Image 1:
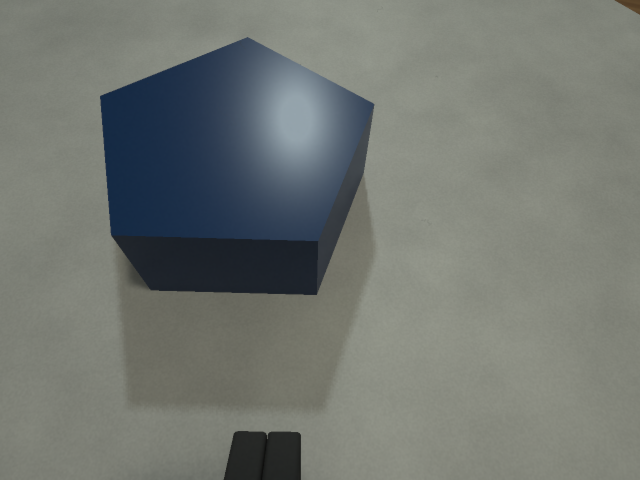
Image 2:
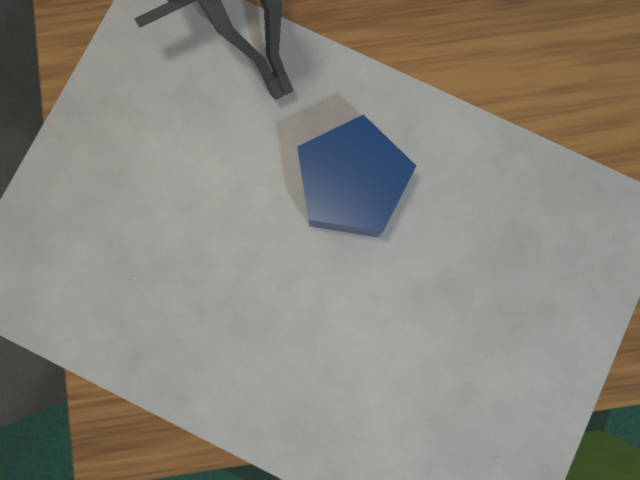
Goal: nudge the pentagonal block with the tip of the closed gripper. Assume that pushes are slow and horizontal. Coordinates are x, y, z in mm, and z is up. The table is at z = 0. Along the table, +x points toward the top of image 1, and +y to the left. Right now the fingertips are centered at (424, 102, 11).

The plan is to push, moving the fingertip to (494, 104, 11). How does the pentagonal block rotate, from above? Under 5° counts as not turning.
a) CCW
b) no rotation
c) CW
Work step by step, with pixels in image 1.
The push goes from (268, 463) to (276, 214).
In image 1, it goes mostly up.
The center of mass is at (239, 169). Projected to the push's height, it's at (241, 180).
The push's line passes right of the center of mass.
Pushing up, right of the center of mass, turns it counterclockwise.
Answer: a
